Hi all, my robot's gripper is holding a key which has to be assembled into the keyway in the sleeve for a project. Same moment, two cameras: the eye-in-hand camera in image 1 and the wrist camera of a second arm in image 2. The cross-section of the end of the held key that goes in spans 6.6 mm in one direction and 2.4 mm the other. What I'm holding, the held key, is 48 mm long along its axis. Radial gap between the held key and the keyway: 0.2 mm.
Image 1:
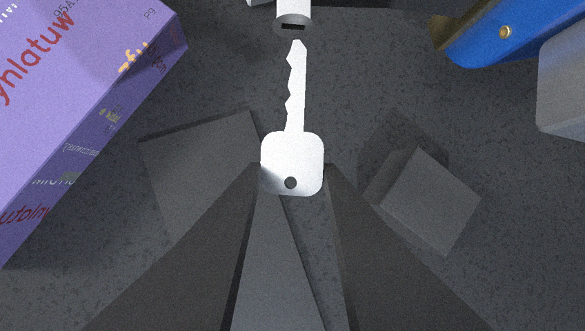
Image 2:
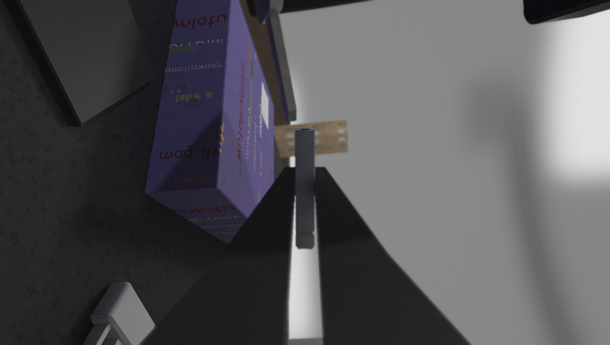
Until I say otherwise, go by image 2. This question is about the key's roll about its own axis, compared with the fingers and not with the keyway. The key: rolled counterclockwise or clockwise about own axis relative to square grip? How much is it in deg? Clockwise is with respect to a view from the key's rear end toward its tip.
counterclockwise, 10°
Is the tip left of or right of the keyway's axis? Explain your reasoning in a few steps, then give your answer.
Tip at (291, 121), keyway at (305, 129)
Gap along the axis ≈ 2.3 mm
Pushed straight in, it lands at (291, 129)
Its miss has a component of 13.2 px left
Scale that way ≈ 3.49 px/mm
Offset = 13.2 / 3.49 = 3.8 mm
Answer: left
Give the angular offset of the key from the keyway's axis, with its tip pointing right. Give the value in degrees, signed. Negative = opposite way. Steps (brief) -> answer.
Tip at (291, 121)
30 mm back along its center line: (270, 9)
If it were straight, that would be at (290, 7)
The difference has a component of 20.9 px left
At about 3.76 px/mm, that's 20.9 / 3.76 = 5.6 mm
Its rear end leans asin(5.6 / 30) = 11° that way, so its tip points right
Answer: 11
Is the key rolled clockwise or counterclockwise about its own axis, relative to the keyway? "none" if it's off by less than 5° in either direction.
counterclockwise
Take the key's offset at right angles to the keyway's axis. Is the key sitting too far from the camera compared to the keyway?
No
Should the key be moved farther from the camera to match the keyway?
Yes
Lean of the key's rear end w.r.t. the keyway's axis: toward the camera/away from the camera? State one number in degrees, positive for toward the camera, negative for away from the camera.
0
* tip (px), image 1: (297, 41)
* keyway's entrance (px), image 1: (293, 26)
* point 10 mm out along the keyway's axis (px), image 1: (292, 57)
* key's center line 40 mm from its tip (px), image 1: (292, 169)
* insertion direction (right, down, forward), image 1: [0.01, -0.99, 0.16]
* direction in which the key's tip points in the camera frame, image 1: [0.04, -1.00, -0.02]
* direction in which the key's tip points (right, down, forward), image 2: [0.19, 0.97, 0.17]
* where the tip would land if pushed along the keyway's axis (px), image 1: (297, 34)
